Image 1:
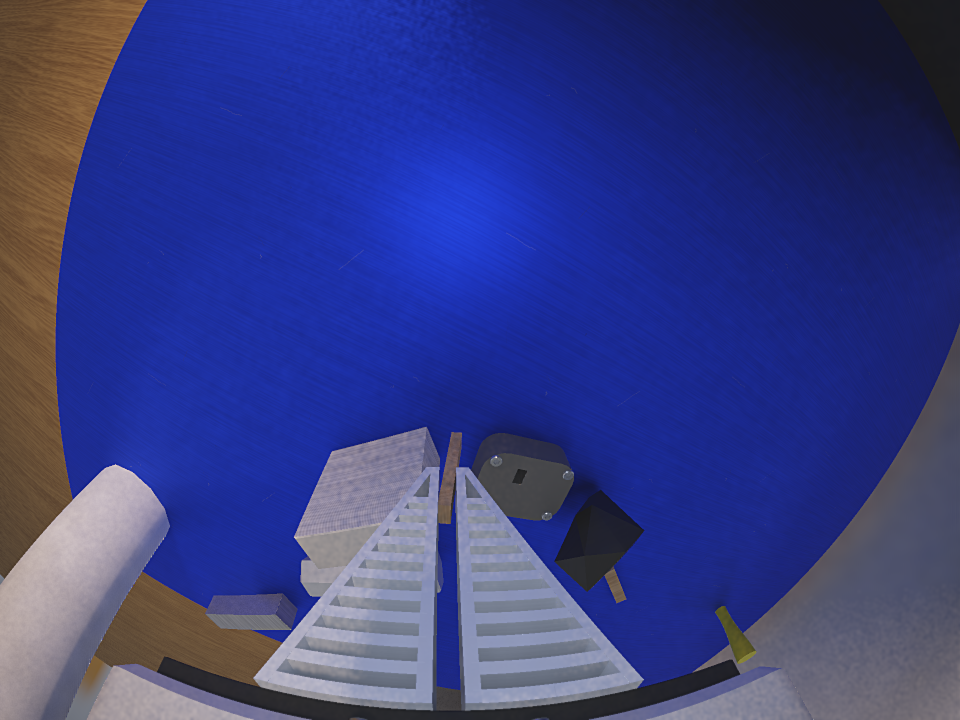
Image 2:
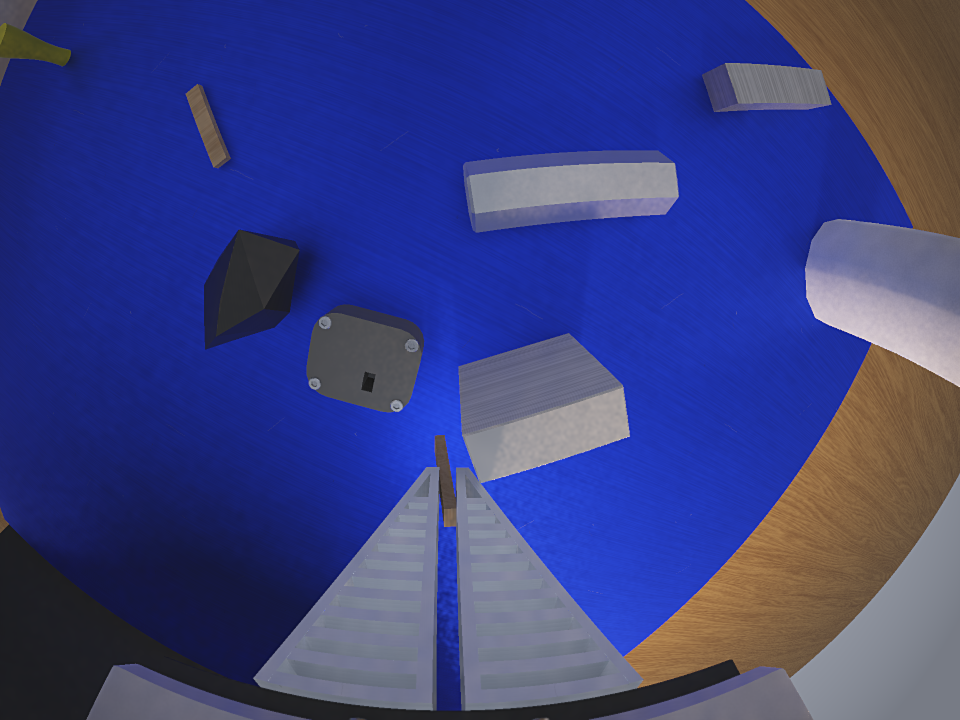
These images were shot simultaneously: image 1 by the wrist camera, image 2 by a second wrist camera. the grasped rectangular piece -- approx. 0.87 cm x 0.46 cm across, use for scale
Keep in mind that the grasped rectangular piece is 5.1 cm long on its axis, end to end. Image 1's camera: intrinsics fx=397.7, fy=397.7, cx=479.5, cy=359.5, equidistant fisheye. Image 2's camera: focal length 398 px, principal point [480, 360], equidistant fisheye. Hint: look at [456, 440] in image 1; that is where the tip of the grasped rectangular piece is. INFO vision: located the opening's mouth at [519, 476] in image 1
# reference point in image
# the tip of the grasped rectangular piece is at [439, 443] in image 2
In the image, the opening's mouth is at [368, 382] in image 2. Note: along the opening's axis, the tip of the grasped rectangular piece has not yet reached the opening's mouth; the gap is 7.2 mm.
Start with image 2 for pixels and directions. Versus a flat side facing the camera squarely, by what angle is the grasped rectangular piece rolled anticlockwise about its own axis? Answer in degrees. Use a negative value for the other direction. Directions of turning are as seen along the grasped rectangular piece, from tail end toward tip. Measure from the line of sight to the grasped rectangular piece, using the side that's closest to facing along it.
-7
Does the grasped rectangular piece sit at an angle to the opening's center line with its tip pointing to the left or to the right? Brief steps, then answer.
Tip at [439, 443]
50 mm back along its center line: [450, 516]
If it were straight, that would be at [436, 514]
The difference has a component of 13.4 px to the right
At about 2.81 px/mm, that's 13.4 / 2.81 = 4.8 mm
Its tail end leans asin(4.8 / 50) = 6° that way, so its tip points to the left
So: Left
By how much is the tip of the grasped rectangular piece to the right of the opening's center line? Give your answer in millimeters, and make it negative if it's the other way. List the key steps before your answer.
Tip at [439, 443], opening at [368, 382]
Gap along the axis ≈ 7.2 mm
Pushed straight in, it lands at [440, 435]
Its miss has a component of 82.6 px to the right
Scale that way ≈ 2.16 px/mm
Offset = 82.6 / 2.16 = 38.2 mm
So: 38.2
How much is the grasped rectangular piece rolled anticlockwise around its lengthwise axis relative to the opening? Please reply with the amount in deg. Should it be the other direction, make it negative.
14
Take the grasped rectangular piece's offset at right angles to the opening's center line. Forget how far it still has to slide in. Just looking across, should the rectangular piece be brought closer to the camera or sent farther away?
closer
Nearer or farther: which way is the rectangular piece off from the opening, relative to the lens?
Farther
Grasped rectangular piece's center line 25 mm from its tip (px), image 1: [451, 472]
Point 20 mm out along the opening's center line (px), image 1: [525, 501]
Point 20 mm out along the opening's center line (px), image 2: [358, 400]
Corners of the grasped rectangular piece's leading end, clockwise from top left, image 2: [434, 435], [444, 435], [444, 451], [434, 451]
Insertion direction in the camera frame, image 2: [-0.07, -0.32, 0.94]
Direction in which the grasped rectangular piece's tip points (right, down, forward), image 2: [-0.16, -0.34, 0.93]
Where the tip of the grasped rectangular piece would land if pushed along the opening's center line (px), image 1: [456, 432]
